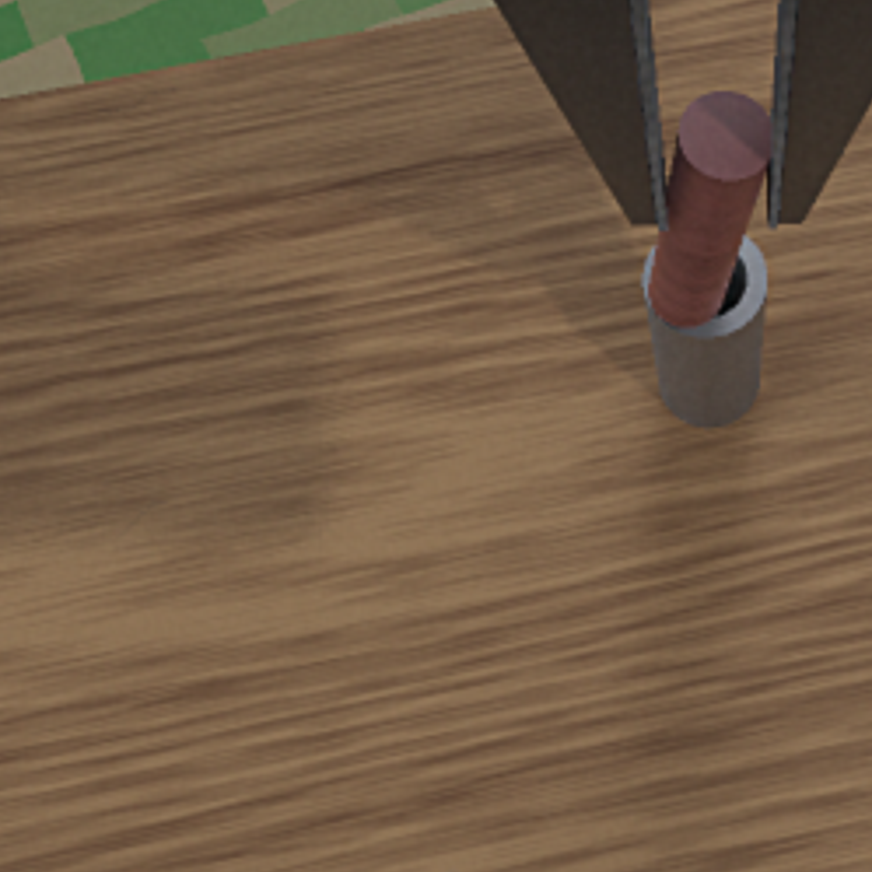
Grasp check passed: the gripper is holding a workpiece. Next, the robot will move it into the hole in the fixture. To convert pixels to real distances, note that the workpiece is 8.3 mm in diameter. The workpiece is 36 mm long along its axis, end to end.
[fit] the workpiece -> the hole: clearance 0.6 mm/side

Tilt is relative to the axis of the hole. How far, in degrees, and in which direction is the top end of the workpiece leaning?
7° to the right
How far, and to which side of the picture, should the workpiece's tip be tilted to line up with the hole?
7° to the right
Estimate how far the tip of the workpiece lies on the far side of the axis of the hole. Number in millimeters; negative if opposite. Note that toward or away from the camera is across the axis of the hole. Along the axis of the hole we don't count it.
-2.4
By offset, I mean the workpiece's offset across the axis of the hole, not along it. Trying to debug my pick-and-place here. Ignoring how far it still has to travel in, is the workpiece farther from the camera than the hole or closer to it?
Closer
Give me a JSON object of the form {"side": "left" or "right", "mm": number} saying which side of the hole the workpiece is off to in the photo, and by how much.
{"side": "left", "mm": 2.2}
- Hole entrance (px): (705, 278)
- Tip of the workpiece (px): (685, 292)
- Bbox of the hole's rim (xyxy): [662, 239, 747, 318]
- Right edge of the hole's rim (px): (747, 276)
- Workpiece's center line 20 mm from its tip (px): (706, 214)
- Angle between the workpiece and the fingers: 7 degrees
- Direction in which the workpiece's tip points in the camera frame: [-0.13, 0.24, 0.96]
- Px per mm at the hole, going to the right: 8.9
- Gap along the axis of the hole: 2.3 mm
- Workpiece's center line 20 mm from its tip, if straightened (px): (679, 214)
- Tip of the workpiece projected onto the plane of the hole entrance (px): (686, 299)
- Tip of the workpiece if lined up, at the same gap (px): (704, 271)
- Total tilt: 7 degrees
